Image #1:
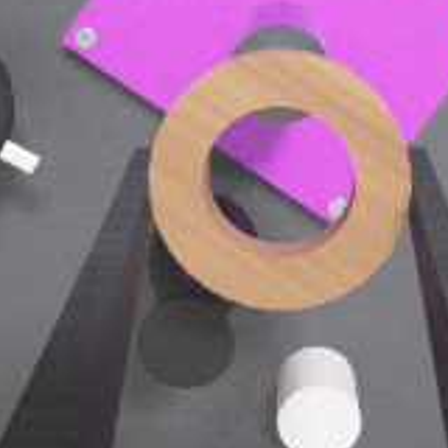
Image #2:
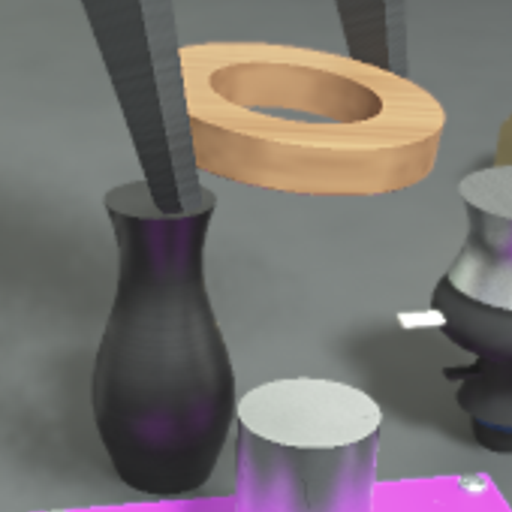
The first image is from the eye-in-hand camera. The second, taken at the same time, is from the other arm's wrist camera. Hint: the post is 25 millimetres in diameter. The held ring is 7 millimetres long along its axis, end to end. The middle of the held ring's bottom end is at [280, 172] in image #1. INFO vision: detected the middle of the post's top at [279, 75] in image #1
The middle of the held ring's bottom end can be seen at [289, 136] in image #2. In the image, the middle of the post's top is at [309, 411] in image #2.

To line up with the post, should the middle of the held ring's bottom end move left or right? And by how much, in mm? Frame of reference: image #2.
Right, 5.7 mm
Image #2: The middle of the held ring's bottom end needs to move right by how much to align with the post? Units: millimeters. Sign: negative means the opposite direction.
5.7
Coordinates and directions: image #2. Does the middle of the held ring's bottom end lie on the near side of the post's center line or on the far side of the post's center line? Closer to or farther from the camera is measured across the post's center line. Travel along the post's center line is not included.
Far side
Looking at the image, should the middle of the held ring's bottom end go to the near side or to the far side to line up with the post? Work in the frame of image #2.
Near side
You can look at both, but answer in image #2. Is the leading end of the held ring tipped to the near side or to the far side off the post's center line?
Far side
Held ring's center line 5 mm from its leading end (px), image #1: [279, 179]
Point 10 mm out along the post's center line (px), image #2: [312, 359]
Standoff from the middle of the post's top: 45.5 mm
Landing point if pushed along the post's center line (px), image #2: [277, 398]
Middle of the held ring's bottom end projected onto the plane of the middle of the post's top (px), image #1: [280, 103]
